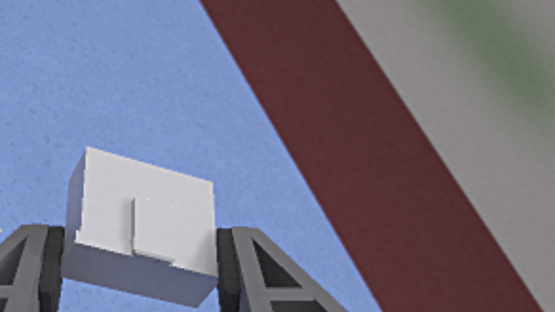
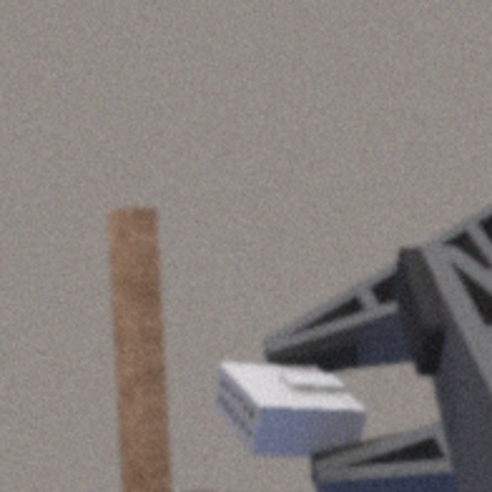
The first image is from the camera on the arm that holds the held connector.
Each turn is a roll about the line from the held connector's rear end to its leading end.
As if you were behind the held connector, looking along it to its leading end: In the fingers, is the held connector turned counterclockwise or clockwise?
clockwise
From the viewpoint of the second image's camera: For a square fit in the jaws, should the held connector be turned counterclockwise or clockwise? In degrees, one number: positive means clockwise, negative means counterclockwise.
+22
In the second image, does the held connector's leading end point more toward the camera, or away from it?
toward
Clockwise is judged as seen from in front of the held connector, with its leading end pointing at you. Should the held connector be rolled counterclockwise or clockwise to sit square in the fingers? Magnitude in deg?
22° clockwise
